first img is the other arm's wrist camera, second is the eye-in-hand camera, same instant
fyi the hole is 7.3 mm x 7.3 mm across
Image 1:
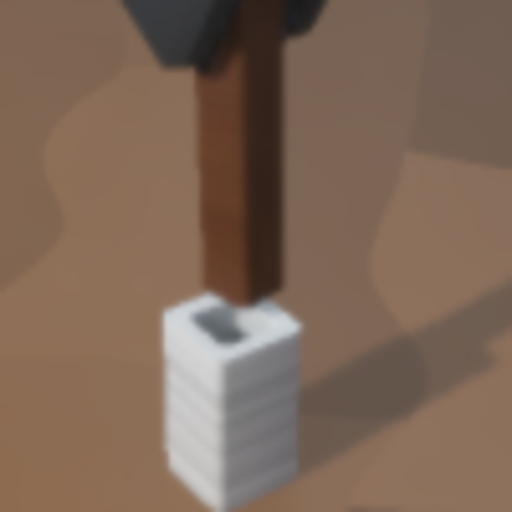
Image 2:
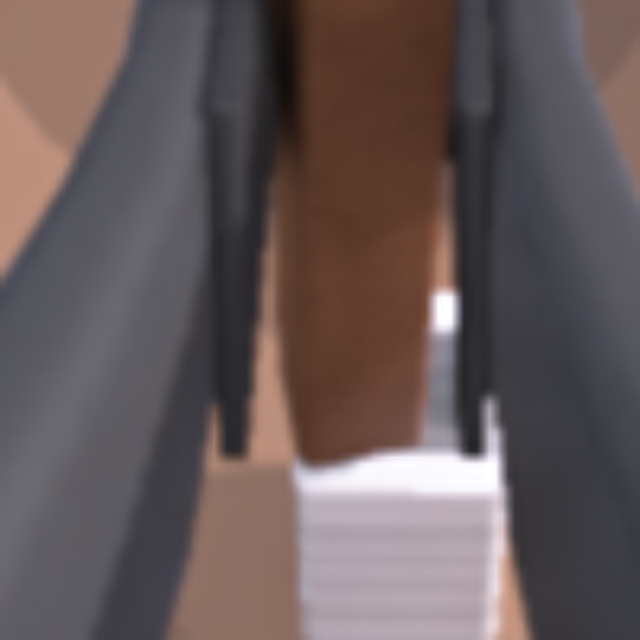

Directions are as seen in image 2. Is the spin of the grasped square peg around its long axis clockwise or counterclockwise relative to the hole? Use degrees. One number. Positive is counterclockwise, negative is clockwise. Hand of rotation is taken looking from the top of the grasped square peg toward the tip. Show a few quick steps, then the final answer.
Across its tip, its midline runs from (287, 412) to (413, 386)
Matched to the hole, that would run from (285, 398) to (415, 400)
So it's rolled about 13° counterclockwise
=> 13
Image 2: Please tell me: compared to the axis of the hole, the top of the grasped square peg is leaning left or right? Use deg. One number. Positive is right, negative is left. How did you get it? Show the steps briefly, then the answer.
Tip at (350, 399)
30 mm back along its center line: (357, 136)
If it were straight, that would be at (345, 116)
The difference has a component of 12.2 px right
At about 21.43 px/mm, that's 12.2 / 21.43 = 0.6 mm
Its top leans asin(0.6 / 30) = 1° that way, so its tip points left
=> 1
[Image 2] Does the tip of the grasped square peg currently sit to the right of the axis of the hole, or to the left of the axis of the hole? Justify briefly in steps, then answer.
Tip at (350, 399), hole at (401, 389)
Gap along the axis ≈ 2.3 mm
Pushed straight in, it lands at (350, 418)
Its miss has a component of 50.9 px left
Scale that way ≈ 17.95 px/mm
Offset = 50.9 / 17.95 = 2.8 mm
=> Left
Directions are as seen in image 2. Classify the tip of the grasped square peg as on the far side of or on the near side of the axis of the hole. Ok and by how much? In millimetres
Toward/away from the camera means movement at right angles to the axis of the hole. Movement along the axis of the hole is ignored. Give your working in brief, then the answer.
Image 2: tip at (350, 399), hole at (401, 389)
Image 1: tip at (244, 288), hole at (232, 320)
Let g be the gap along the axis, d the offset away from image 2's camera, and s the offset to the right in image 2
s ≈ -2.8 mm
In image 2 it looks -0.6 mm out along the axis: 0.42 g + 0.91 d + 0.02 s = -0.6
In image 1 it looks 3.6 mm out along the axis: 0.81 g - 0.47 d - 0.34 s = 3.6
Solving: g = 2.3 mm, d = -1.7 mm
=> Near side, 1.7 mm
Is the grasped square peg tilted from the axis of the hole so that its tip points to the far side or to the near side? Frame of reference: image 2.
Far side
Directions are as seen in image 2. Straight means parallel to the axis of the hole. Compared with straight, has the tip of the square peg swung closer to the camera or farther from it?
farther
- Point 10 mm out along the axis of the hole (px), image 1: (233, 246)
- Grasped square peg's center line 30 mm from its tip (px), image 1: (239, 47)
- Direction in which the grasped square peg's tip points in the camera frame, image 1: [-0.04, 0.82, 0.57]
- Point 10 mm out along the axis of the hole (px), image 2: (402, 305)
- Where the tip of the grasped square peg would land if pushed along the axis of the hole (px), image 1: (244, 305)
